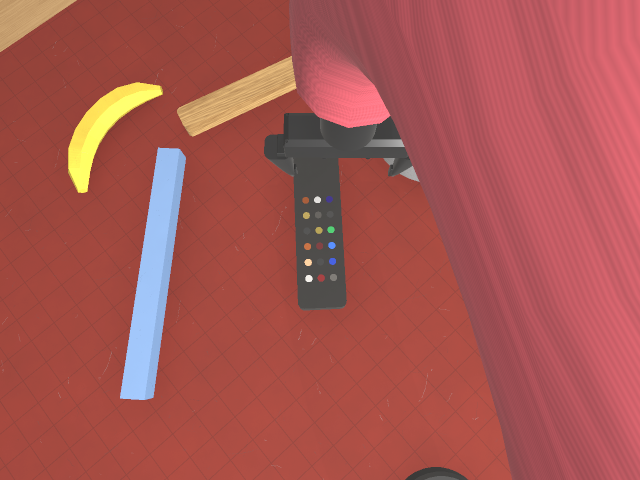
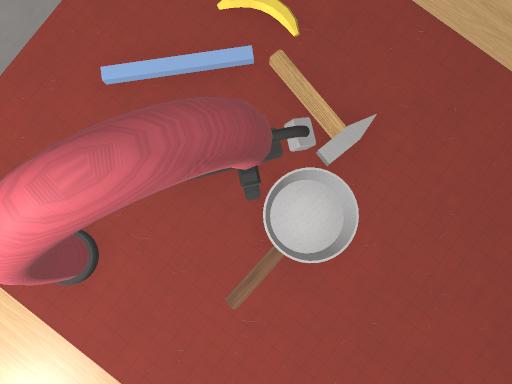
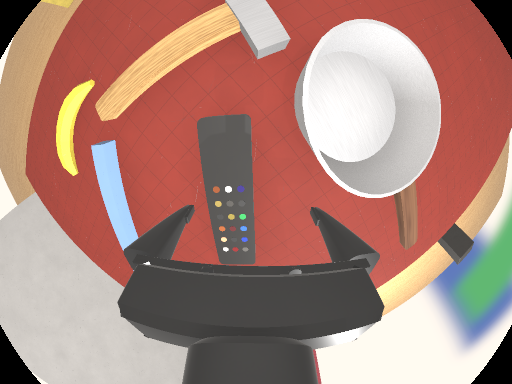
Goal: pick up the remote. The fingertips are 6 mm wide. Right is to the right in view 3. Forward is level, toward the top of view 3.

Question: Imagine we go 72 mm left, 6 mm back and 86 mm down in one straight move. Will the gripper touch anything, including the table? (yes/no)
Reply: yes
